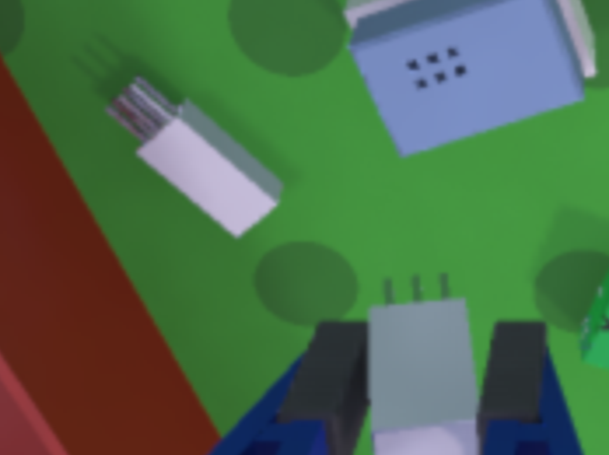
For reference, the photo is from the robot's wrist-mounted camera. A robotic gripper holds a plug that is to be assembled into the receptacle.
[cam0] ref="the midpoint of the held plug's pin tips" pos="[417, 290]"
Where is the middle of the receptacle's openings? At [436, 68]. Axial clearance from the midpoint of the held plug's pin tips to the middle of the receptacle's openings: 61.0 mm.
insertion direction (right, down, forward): [-0.05, -0.54, 0.84]
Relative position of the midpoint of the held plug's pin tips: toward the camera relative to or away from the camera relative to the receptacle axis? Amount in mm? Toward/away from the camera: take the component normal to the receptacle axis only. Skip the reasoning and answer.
3.6 mm away
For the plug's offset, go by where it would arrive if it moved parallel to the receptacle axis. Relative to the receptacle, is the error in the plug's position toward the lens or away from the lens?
Away from the lens
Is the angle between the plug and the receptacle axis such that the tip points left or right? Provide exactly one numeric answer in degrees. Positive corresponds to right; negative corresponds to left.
-6
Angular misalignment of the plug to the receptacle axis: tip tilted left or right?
left
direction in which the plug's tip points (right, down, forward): [-0.18, -0.50, 0.85]
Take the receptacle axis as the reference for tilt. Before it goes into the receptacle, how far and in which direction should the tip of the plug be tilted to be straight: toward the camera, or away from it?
3° toward the camera
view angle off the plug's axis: 31°
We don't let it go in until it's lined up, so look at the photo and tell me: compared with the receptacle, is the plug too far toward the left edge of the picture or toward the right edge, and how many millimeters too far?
Toward the right edge, 2.3 mm
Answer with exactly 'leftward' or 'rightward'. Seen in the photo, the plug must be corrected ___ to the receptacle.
leftward
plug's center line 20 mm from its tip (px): [423, 379]
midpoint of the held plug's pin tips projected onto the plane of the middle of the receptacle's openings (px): [447, 90]
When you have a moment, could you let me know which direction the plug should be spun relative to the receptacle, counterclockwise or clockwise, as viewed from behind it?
Counterclockwise
